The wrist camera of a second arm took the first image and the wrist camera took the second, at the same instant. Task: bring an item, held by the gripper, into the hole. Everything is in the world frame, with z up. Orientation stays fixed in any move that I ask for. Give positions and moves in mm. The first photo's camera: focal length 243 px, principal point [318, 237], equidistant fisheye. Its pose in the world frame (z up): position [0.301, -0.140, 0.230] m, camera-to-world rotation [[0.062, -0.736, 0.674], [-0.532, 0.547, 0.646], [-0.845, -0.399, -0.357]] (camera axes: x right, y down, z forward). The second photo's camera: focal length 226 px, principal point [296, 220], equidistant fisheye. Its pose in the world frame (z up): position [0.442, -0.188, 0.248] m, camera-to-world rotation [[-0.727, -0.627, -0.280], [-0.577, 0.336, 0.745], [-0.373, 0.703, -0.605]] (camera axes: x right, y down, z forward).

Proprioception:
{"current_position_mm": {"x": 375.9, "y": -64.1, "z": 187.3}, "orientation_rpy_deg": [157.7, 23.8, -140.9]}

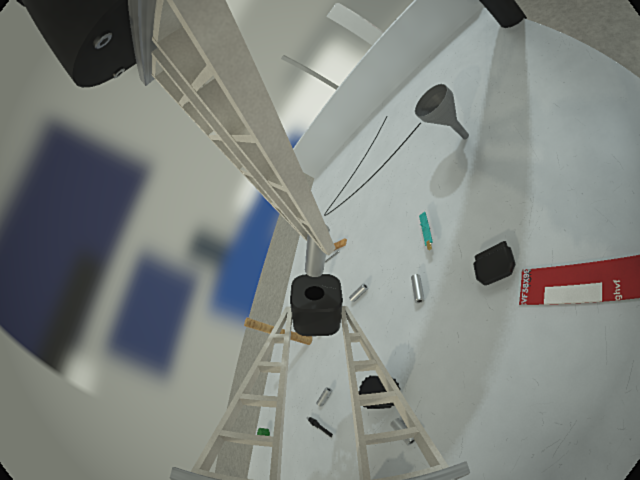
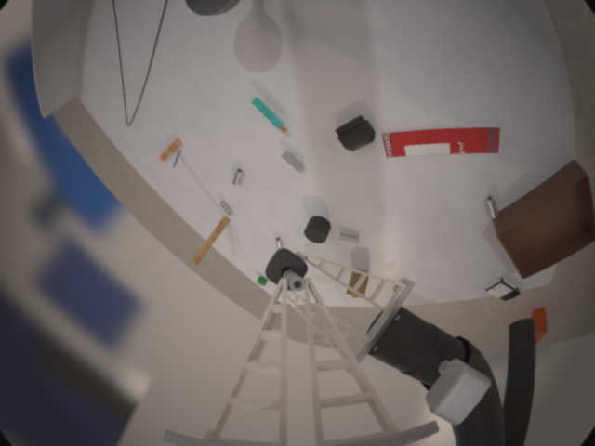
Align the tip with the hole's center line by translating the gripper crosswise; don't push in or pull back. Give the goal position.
{"x": 375.8, "y": -64.1, "z": 187.4}
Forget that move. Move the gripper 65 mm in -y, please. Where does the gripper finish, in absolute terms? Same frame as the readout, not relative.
{"x": 375.9, "y": -129.1, "z": 187.3}
